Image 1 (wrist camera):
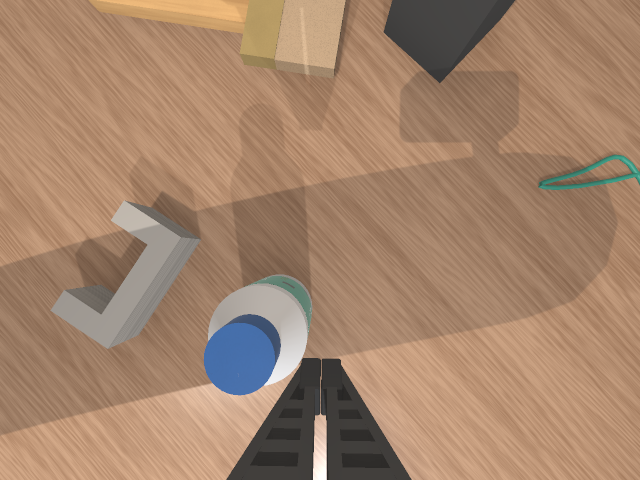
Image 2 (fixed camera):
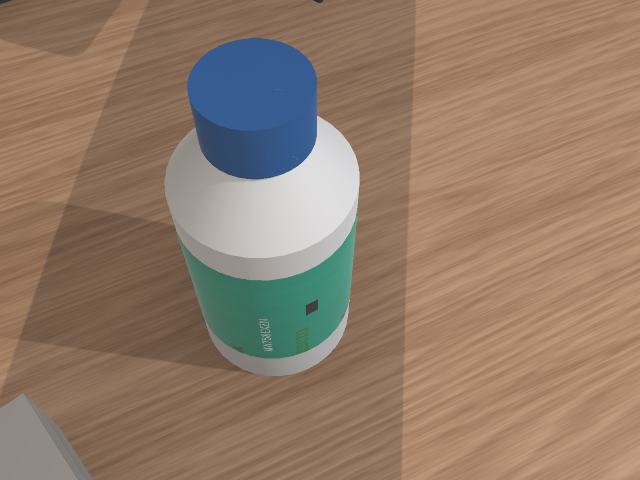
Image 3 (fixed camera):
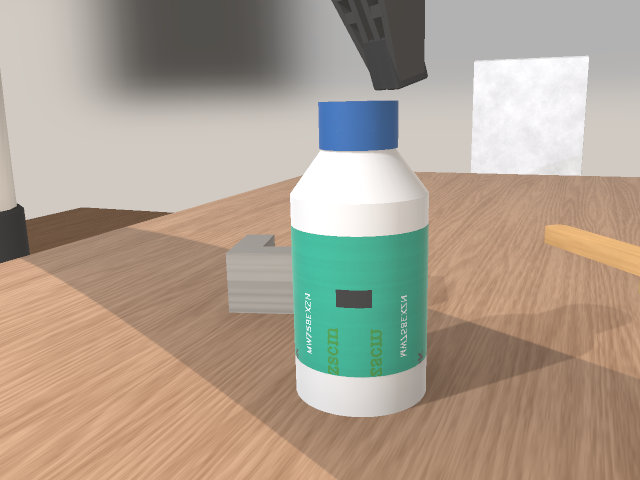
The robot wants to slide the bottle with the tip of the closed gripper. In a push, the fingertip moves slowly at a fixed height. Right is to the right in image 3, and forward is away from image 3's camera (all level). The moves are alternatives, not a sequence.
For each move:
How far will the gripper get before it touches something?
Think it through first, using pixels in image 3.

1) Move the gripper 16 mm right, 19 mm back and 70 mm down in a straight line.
Path of the gripper's tip: (400, 84) to (462, 326)
Height above the table: 112 mm to 42 mm
Nothing is in the way.
Answer: All the way

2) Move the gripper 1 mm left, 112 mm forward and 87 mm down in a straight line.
Path of the gripper's tip: (400, 84) to (369, 266)
Height above the table: 112 mm to 25 mm
After 15 mm, a finger hits the bottle at (372, 101).
Answer: About 15 mm
